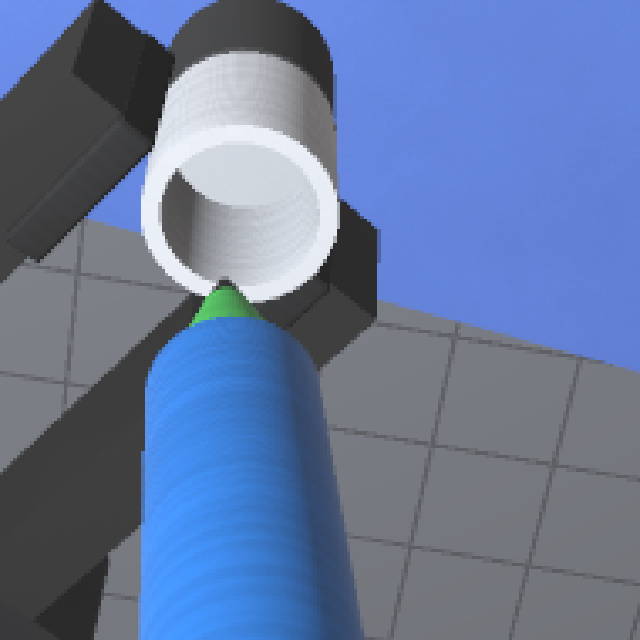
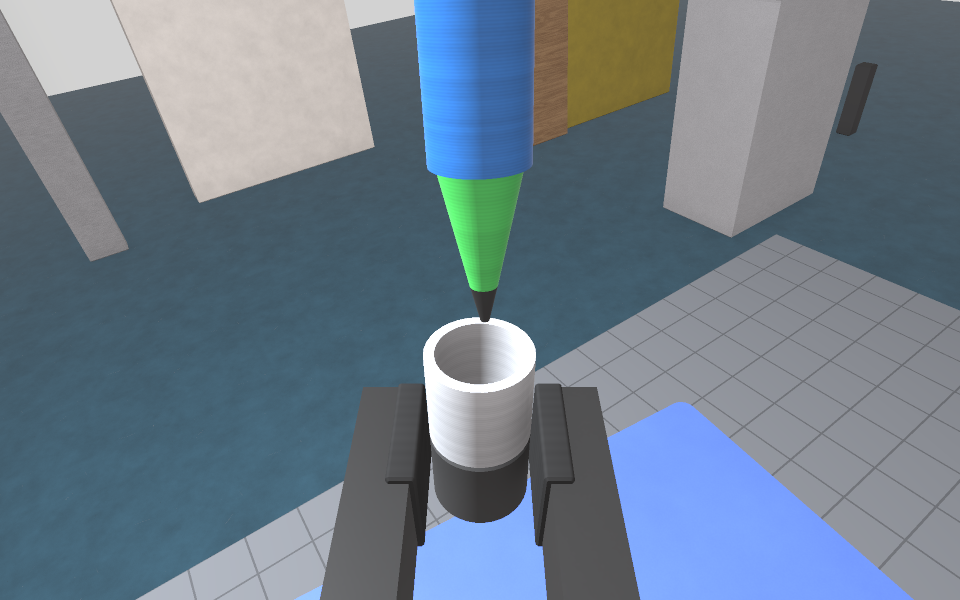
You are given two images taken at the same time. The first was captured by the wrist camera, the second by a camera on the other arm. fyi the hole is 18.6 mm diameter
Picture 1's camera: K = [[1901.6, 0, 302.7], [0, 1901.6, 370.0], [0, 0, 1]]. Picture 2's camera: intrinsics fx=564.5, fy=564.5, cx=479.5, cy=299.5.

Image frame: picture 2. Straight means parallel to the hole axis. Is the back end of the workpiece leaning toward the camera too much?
No
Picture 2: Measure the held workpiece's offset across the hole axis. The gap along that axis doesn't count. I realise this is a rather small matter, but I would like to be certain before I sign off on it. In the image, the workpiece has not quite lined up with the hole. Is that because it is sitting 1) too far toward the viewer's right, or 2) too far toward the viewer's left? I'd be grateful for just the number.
1
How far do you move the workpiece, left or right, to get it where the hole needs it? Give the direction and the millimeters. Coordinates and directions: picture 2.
1.1 mm left
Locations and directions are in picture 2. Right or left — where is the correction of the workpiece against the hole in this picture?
Left
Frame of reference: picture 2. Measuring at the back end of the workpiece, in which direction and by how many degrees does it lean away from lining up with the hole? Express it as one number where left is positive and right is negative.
+2°
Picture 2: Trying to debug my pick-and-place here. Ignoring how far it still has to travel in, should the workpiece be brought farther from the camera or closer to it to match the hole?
Farther
